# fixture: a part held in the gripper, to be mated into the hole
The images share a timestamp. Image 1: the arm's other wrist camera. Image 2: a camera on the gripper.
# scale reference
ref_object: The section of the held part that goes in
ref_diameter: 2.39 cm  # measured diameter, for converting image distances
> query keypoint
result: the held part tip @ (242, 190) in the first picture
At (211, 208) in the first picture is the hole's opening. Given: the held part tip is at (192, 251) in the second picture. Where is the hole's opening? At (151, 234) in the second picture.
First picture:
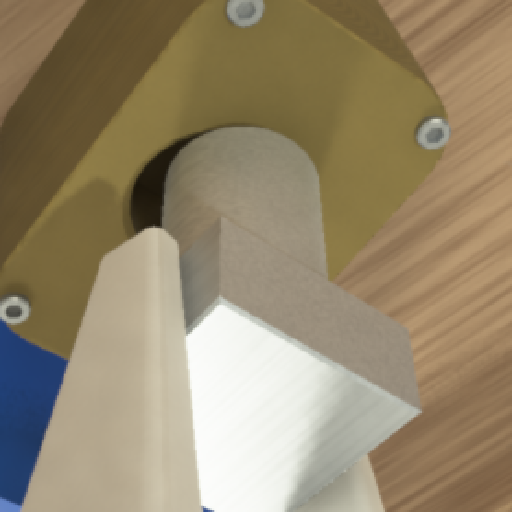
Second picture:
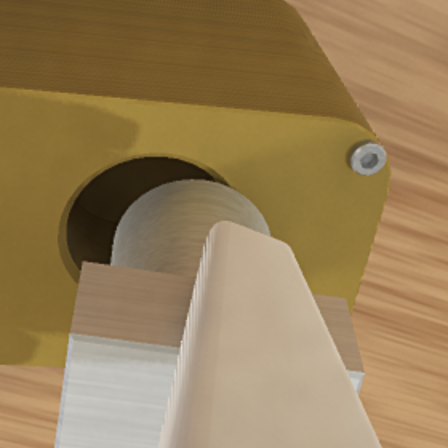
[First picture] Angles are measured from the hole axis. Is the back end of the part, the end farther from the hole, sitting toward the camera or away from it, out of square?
Away from it

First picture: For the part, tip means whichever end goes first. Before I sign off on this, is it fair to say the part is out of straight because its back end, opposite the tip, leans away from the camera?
Yes

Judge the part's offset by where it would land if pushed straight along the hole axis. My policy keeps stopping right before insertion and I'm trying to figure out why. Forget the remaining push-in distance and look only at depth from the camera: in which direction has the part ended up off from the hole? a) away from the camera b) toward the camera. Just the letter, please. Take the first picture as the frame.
b

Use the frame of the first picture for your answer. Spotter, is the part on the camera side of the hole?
Yes
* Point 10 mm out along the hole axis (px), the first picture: (219, 243)
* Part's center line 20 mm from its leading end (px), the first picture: (242, 274)
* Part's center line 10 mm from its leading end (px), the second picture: (193, 285)
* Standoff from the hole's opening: 2 mm
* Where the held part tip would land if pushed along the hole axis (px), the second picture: (190, 243)
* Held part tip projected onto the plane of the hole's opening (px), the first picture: (240, 183)

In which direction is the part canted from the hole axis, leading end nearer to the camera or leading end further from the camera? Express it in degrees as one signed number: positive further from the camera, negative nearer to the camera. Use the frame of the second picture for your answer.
7

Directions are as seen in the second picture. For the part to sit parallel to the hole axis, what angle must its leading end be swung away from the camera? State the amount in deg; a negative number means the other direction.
-7
